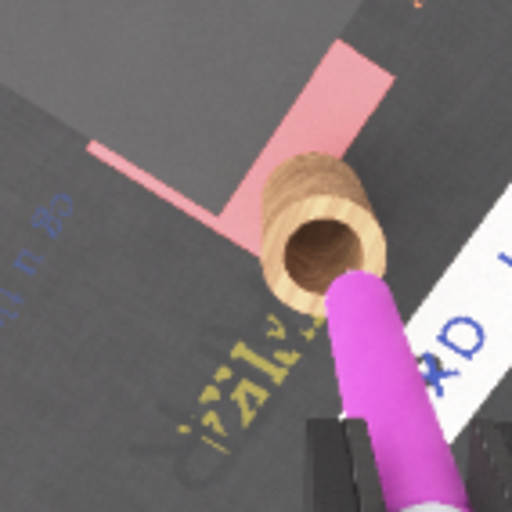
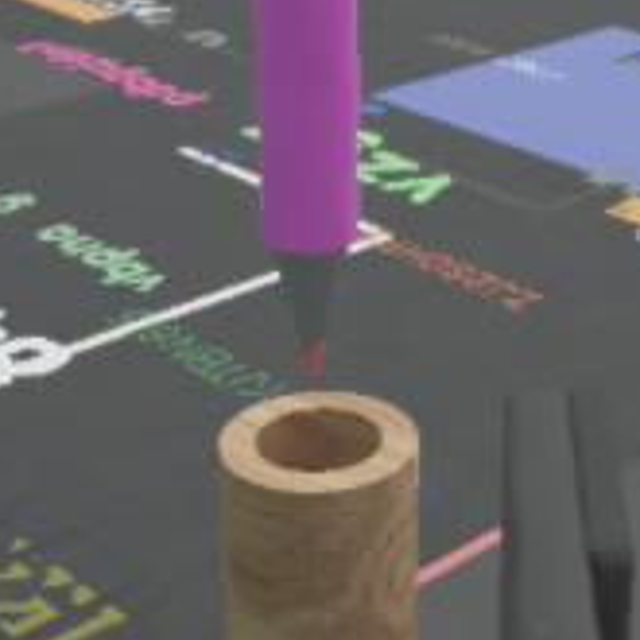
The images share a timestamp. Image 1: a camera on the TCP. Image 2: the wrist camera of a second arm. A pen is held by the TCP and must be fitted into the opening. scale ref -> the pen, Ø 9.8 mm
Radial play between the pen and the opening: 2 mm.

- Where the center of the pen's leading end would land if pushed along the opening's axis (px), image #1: [344, 252]
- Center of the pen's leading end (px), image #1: [349, 270]
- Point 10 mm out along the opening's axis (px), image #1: [327, 274]
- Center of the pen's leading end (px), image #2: [313, 372]
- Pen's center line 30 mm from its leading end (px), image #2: [307, 96]
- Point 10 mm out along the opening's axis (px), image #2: [317, 355]
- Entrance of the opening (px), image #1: [323, 256]
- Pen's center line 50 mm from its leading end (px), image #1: [386, 404]
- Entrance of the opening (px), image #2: [318, 439]
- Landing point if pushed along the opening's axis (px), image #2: [315, 456]
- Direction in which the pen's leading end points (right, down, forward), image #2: [-0.02, 0.95, 0.32]
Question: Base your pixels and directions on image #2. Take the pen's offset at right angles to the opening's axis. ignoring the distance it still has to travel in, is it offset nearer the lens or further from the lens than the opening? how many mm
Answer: nearer the lens, 3.5 mm
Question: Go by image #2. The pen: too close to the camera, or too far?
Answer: Too close
